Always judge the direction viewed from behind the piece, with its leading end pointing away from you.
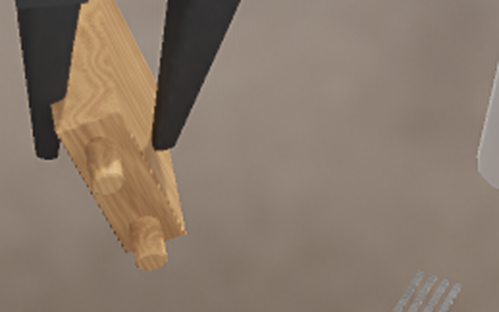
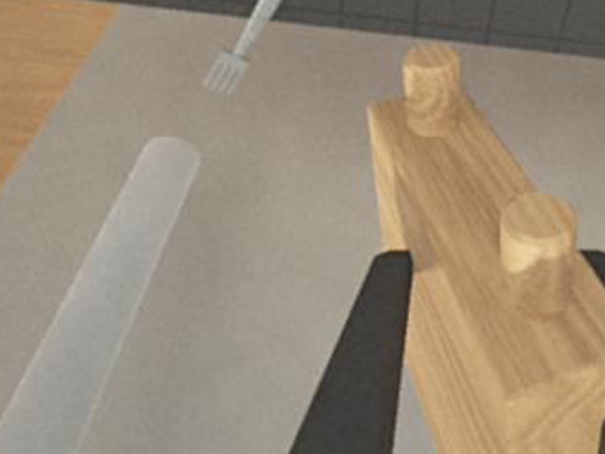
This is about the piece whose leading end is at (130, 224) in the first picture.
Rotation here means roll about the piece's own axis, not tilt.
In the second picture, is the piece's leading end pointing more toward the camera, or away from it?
Toward
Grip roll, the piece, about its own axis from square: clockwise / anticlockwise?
Clockwise
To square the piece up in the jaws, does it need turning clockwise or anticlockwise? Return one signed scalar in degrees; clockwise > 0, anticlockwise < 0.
-23
